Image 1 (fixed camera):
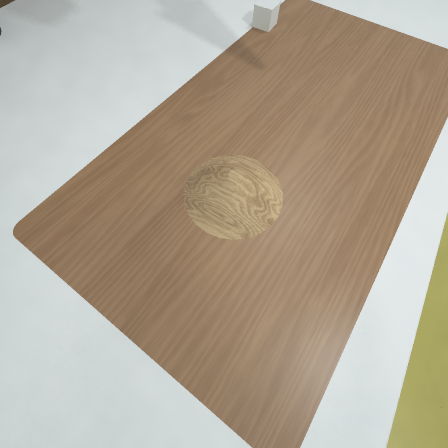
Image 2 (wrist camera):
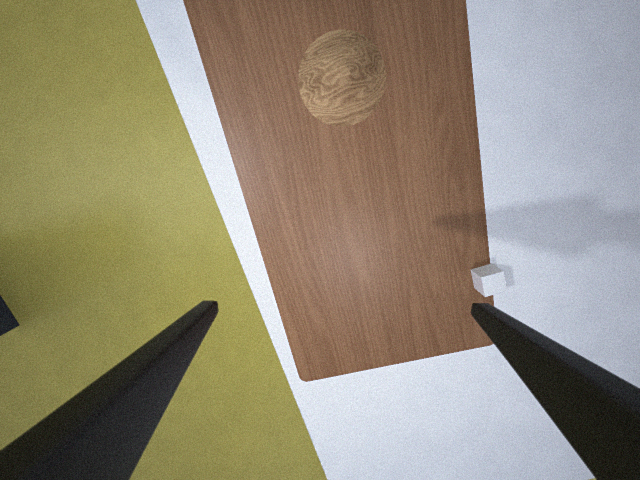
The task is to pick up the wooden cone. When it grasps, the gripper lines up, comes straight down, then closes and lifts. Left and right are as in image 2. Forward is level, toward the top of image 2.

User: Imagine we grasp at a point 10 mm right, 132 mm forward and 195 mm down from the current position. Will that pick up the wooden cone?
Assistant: No.
